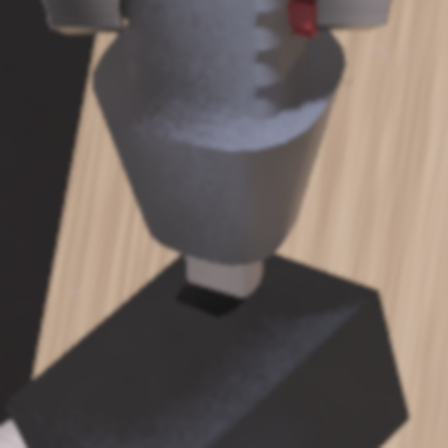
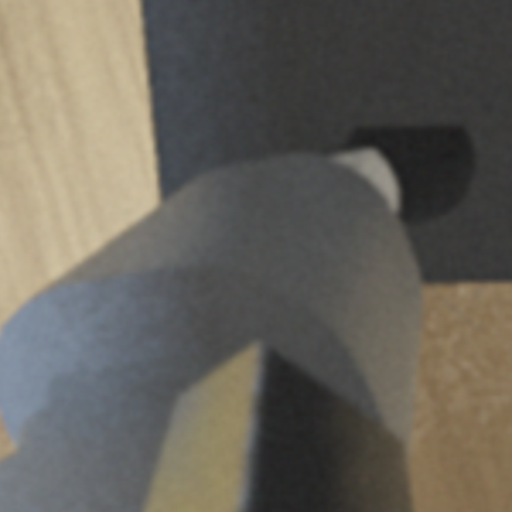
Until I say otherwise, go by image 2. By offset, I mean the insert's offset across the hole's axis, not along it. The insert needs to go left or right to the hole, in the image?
Right
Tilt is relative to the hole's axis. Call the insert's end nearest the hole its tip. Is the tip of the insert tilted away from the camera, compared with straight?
No
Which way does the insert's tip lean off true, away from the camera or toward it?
Toward
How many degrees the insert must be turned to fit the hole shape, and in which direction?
19° clockwise
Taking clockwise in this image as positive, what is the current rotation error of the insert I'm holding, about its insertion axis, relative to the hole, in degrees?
-19°
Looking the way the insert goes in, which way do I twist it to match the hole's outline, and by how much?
Clockwise, 19°
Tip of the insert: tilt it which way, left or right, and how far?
16° to the left
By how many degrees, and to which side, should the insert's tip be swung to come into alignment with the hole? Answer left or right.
16 degrees, left
